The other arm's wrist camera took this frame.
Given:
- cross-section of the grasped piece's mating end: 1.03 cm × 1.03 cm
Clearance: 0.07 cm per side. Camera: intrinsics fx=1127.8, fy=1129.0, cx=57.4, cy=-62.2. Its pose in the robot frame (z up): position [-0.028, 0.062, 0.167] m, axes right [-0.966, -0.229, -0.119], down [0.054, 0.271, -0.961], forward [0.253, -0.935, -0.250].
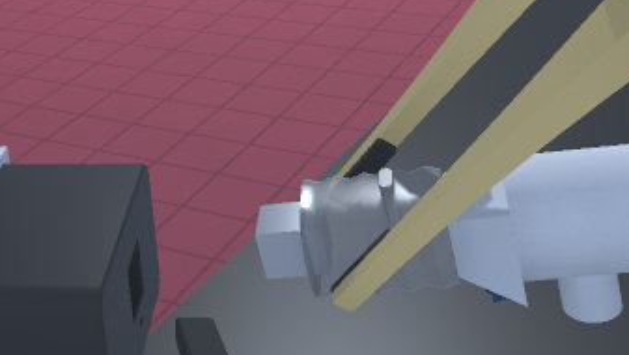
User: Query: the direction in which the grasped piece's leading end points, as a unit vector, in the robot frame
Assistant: [0.99, -0.05, -0.15]
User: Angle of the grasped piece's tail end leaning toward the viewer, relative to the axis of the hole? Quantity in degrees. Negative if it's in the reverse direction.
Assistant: 7
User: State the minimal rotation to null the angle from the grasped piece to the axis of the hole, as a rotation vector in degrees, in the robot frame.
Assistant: [0, -8, 3]
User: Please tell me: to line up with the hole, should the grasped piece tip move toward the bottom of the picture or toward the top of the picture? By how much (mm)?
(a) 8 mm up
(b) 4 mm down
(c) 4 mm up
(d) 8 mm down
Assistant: d
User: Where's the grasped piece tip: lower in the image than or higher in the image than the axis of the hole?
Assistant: Higher
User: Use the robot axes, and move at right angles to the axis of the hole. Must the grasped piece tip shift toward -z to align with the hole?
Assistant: Yes
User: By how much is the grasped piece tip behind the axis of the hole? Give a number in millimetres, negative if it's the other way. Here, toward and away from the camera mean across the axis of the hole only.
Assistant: 1
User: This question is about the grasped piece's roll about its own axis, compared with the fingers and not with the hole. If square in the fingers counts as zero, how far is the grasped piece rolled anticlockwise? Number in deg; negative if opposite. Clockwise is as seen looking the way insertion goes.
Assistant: -10
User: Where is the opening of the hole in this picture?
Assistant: (136, 281)
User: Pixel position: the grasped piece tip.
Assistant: (262, 241)
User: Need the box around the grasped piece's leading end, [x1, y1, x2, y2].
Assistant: [254, 207, 270, 277]
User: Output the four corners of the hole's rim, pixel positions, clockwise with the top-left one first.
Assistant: (137, 240), (143, 290), (134, 323), (128, 271)
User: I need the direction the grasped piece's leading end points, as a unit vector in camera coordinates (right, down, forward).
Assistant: [-0.93, 0.18, 0.33]
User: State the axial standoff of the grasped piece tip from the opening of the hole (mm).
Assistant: 26 mm
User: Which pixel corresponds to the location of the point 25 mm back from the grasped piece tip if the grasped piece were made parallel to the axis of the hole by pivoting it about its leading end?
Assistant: (393, 243)
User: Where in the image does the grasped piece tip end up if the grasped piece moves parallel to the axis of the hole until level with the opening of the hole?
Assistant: (136, 240)
